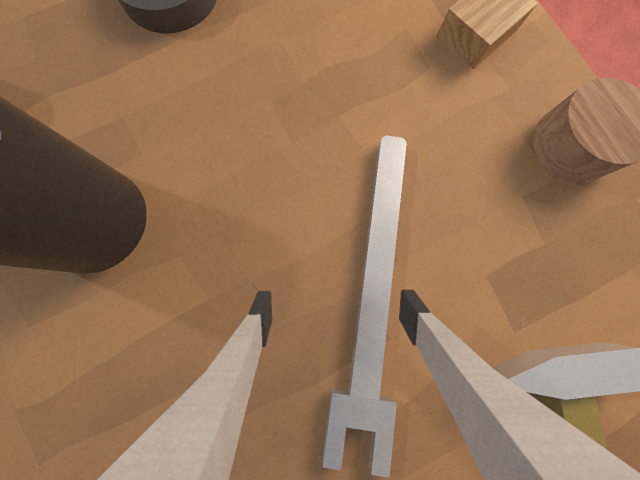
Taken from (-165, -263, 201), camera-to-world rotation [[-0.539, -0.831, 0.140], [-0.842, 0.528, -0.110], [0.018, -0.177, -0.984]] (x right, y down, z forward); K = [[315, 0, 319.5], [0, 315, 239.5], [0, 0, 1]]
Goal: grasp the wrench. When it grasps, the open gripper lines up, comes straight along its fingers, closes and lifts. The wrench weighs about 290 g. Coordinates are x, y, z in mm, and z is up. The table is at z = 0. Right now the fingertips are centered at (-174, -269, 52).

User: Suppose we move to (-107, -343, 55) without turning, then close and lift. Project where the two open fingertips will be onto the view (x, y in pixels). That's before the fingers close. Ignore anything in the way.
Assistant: (328, 113) and (444, 113)

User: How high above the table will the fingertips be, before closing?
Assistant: 55 mm

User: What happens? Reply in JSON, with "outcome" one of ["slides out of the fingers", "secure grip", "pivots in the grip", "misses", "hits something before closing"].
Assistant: {"outcome": "misses"}

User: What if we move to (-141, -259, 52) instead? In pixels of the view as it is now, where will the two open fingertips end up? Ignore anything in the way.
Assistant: (217, 258) and (342, 257)

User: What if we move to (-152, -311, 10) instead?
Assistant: (320, 237) and (415, 236)

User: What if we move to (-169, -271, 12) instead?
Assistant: (279, 296) and (379, 295)

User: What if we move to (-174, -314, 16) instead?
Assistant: (345, 262) and (445, 261)

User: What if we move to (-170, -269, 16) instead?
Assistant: (276, 298) and (379, 297)

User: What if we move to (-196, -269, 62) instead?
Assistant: (296, 352) and (435, 350)

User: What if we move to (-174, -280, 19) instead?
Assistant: (295, 294) and (399, 293)
